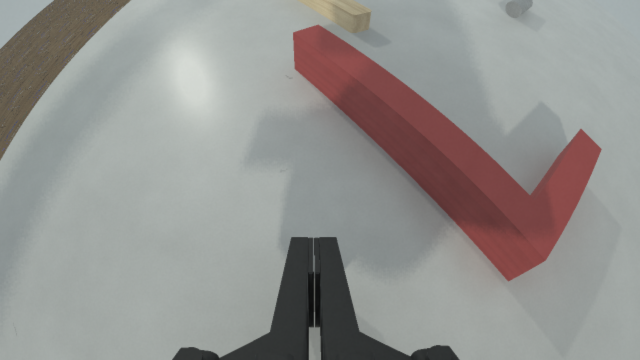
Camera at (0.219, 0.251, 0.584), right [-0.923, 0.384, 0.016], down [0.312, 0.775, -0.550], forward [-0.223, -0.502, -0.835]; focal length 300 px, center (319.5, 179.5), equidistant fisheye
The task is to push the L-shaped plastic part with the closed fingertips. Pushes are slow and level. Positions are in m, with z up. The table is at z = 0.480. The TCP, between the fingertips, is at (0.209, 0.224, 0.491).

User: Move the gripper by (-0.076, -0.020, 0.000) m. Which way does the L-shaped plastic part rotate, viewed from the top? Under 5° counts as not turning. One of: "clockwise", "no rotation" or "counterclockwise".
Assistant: no rotation

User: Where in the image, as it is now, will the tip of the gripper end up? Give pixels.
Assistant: (458, 152)

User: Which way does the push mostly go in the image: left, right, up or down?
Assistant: right

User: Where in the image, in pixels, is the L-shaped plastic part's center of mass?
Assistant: (462, 146)

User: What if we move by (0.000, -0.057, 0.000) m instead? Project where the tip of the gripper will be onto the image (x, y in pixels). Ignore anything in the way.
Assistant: (262, 140)

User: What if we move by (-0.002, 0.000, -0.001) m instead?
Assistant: (320, 263)
